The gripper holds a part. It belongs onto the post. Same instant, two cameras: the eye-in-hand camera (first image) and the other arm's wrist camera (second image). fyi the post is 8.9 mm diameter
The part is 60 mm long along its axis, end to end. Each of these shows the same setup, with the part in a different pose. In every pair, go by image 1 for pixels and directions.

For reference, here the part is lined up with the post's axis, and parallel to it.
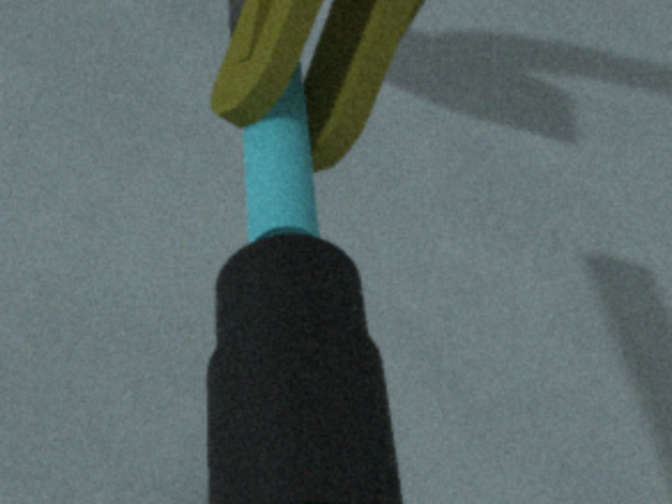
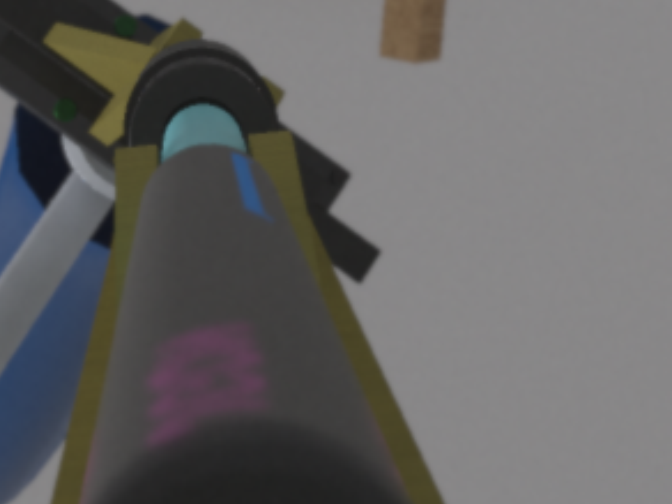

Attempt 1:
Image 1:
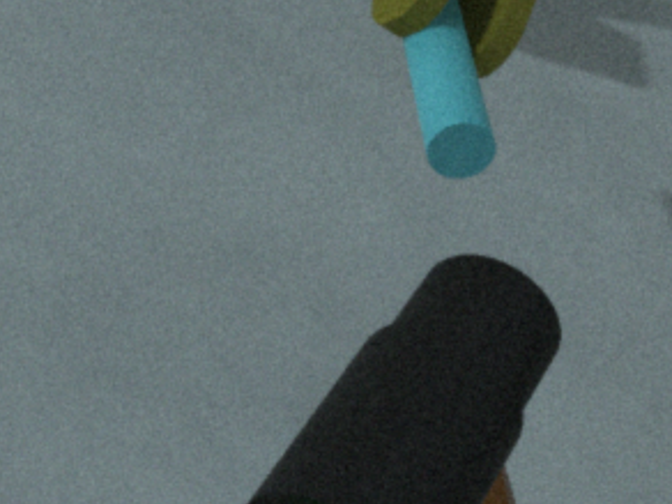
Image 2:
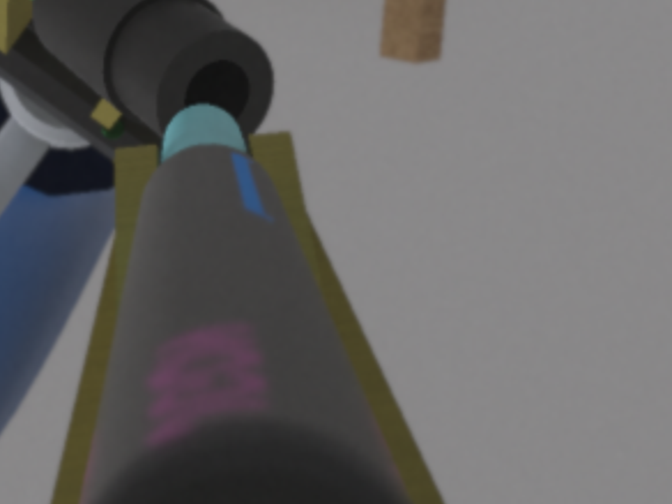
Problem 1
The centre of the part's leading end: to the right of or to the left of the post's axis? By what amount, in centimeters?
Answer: 0.10 cm left
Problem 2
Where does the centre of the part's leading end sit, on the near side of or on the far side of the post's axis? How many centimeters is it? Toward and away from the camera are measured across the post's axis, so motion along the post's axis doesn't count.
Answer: 0.40 cm to the far side
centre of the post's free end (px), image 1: [461, 151]
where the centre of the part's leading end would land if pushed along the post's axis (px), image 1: [459, 176]

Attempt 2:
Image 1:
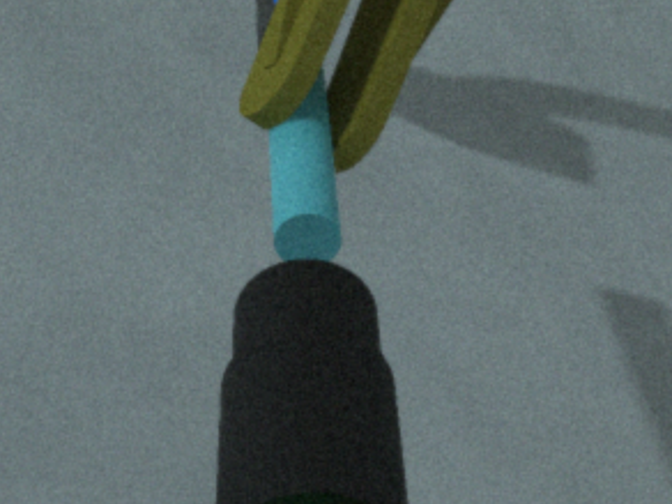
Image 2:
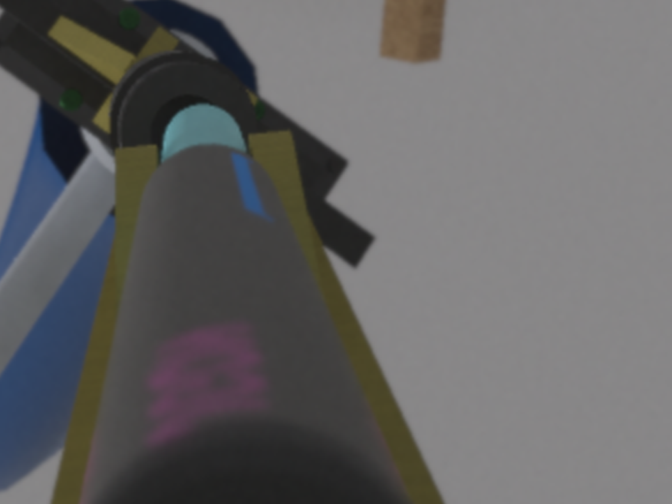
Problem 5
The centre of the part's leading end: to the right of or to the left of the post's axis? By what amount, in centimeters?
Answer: 0.10 cm left
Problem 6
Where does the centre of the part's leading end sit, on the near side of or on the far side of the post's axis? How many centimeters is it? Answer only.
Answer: 0.14 cm to the near side
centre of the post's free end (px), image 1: [307, 241]
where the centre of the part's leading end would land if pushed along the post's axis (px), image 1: [299, 233]

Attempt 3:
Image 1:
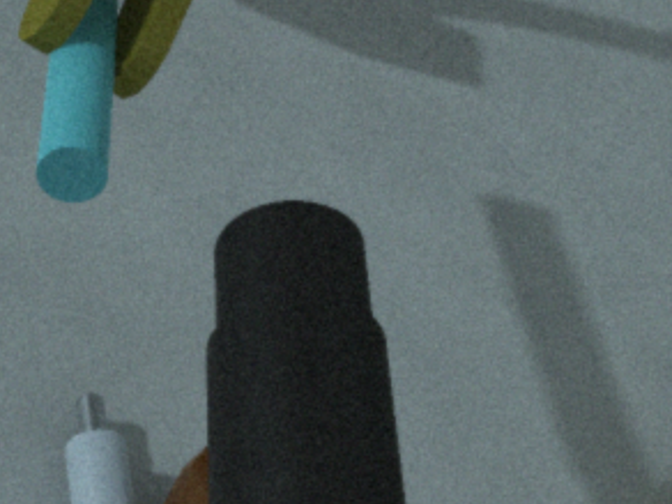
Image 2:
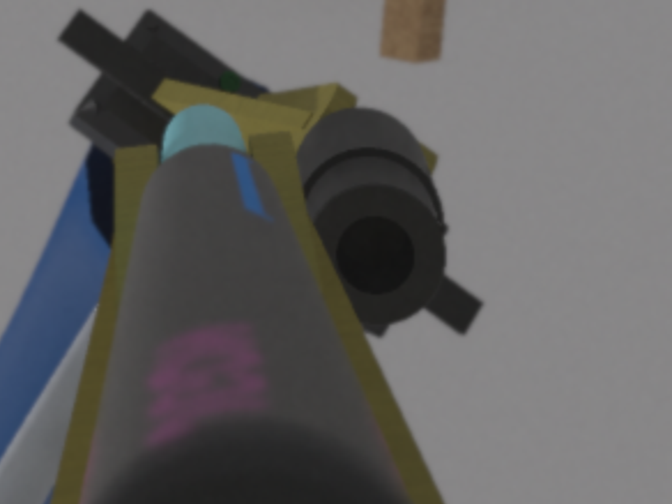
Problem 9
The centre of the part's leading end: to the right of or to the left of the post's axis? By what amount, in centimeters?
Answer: 2.61 cm right
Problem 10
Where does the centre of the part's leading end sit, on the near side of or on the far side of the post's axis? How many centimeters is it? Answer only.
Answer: 0.27 cm to the near side
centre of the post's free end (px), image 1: [72, 175]
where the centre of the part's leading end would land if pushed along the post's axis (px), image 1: [281, 159]

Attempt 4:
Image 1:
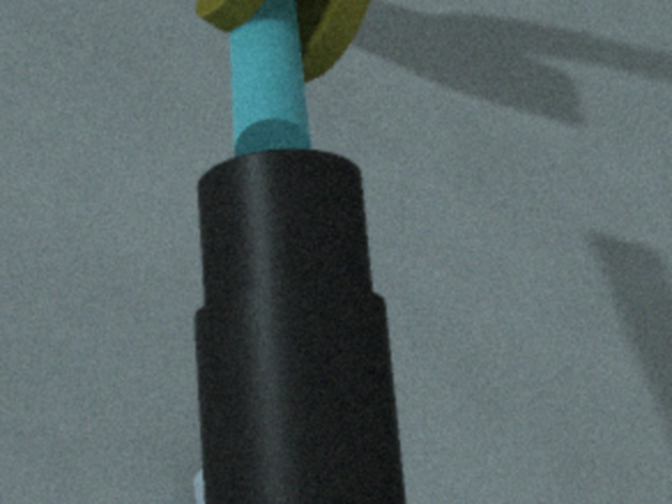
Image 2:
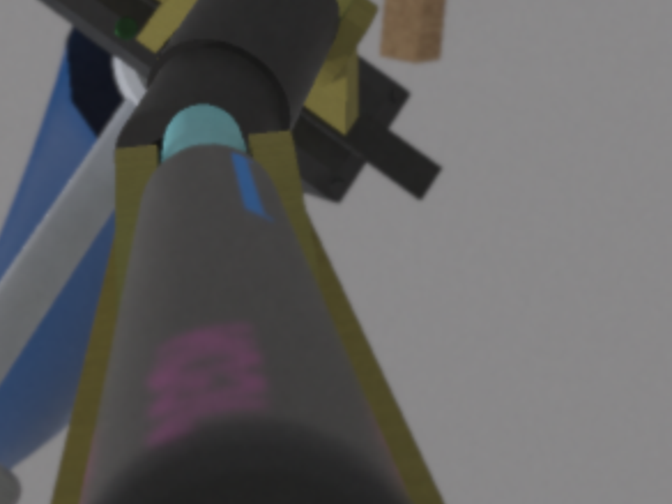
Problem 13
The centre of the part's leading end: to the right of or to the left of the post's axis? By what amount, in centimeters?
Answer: 0.05 cm right
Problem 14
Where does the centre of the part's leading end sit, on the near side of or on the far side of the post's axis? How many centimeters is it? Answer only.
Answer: 0.52 cm to the near side
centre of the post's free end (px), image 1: [273, 150]
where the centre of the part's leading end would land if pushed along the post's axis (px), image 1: [274, 112]

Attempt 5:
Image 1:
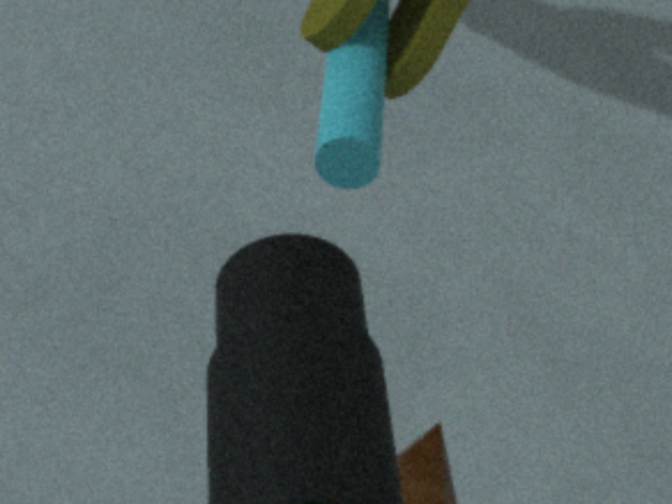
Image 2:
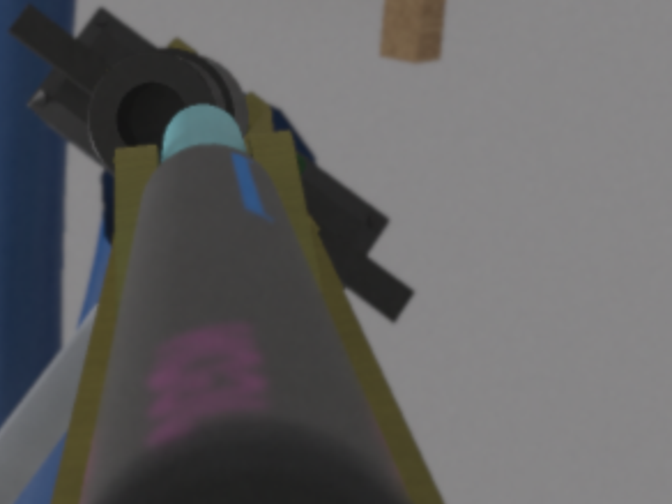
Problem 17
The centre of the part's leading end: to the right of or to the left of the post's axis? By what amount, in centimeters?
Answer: 0.58 cm left
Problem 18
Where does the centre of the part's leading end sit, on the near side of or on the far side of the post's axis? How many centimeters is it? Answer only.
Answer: 0.29 cm to the near side
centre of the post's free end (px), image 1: [347, 163]
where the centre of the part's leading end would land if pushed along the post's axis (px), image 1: [306, 141]
